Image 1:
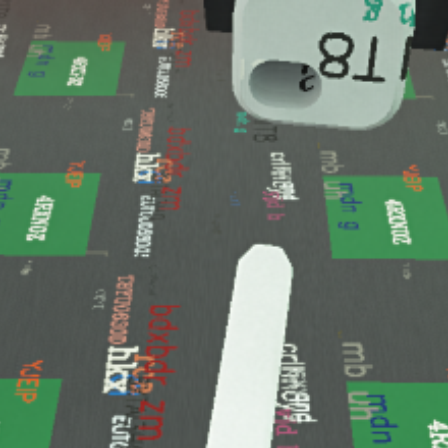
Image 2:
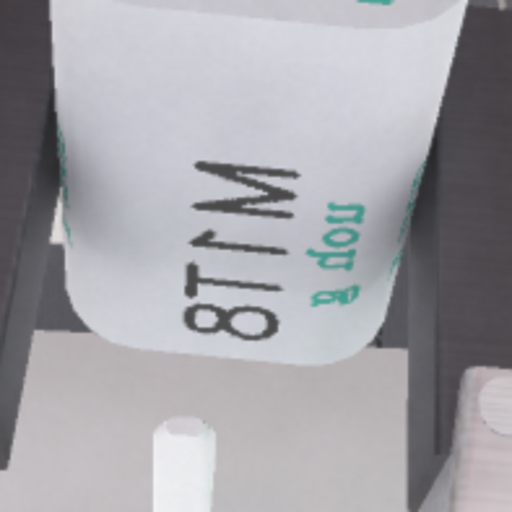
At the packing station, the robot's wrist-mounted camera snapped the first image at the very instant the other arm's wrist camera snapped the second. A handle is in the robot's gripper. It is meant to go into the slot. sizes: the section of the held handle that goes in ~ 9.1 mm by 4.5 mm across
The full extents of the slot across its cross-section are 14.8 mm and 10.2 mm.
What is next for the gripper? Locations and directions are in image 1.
Roll the handle 3 degrees anticlockwise, as seen from its back end. Shift the handle 2.1 mm to the left and 3.0 mm away from the viewer. Then push it straight in.
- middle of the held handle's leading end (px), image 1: (267, 251)
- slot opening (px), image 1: (285, 85)
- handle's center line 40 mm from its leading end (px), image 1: (241, 431)
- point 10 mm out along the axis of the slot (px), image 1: (280, 113)
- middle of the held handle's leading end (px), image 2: (185, 426)
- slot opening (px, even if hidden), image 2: (181, 184)
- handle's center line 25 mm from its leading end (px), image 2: (182, 495)
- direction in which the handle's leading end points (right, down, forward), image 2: [0.05, -0.69, -0.72]
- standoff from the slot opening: 55.8 mm
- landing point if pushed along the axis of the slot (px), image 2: (199, 207)
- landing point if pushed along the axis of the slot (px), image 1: (298, 73)
